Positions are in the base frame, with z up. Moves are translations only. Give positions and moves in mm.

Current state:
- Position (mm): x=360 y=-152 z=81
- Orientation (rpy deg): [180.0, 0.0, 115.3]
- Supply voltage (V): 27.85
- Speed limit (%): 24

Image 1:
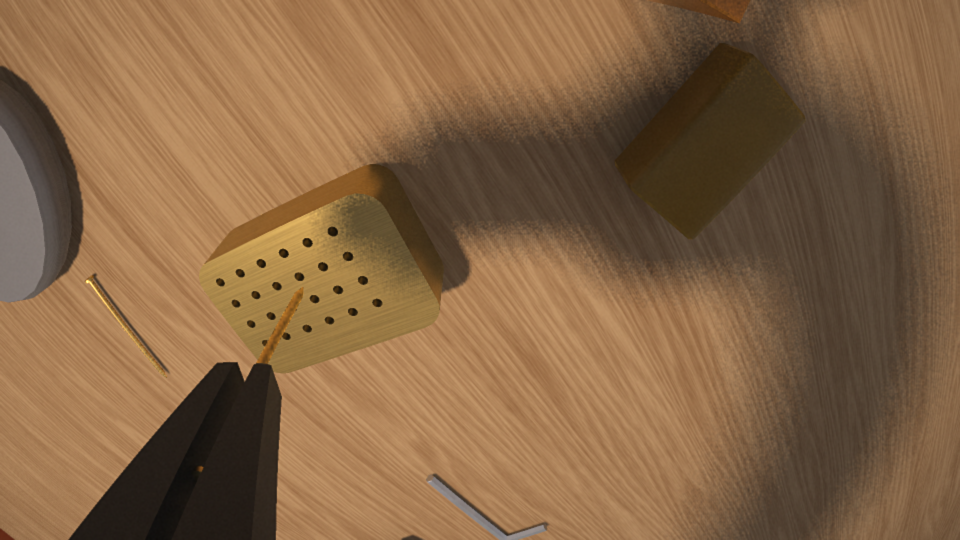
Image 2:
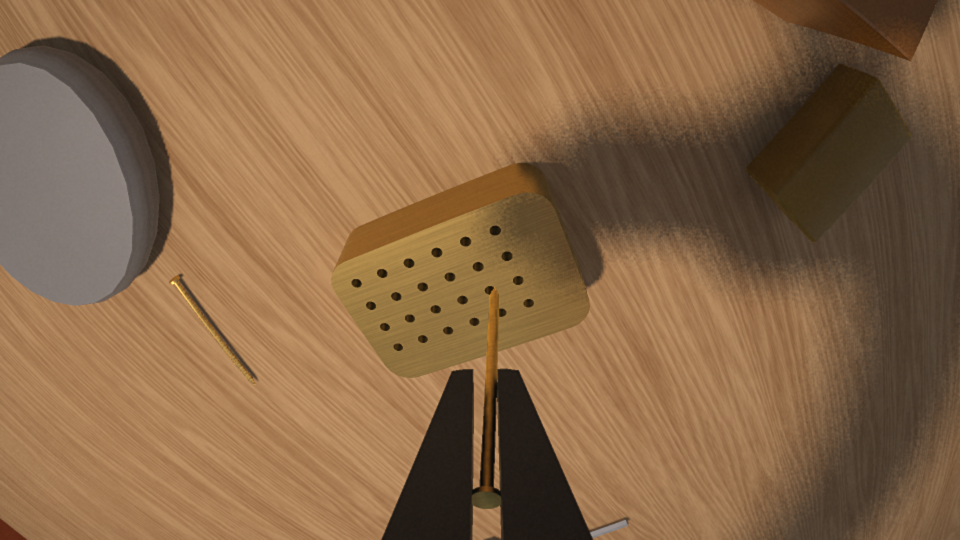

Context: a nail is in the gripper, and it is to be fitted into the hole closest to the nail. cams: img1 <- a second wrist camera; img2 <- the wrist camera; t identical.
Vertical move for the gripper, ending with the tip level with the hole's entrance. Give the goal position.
x=360 y=-152 z=53
